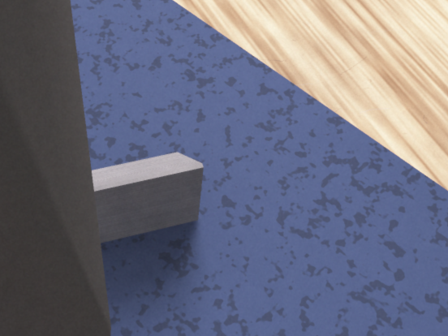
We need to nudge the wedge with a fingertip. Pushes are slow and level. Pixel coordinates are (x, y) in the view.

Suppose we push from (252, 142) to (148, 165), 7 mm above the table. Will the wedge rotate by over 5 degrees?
Yes.

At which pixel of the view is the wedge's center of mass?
(132, 192)
